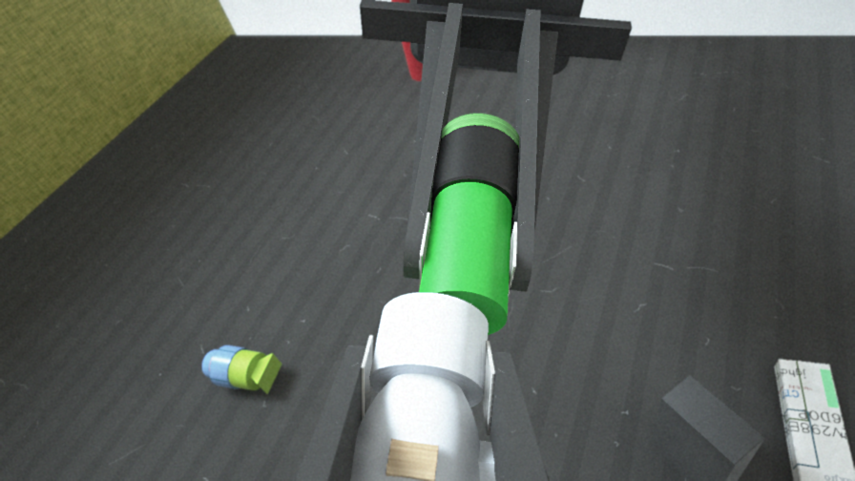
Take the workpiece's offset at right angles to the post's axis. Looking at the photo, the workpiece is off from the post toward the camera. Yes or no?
No

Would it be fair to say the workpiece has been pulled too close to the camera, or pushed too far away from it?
pushed

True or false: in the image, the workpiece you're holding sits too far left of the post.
True

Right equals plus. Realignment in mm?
6.6 mm

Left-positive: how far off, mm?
6.6 mm
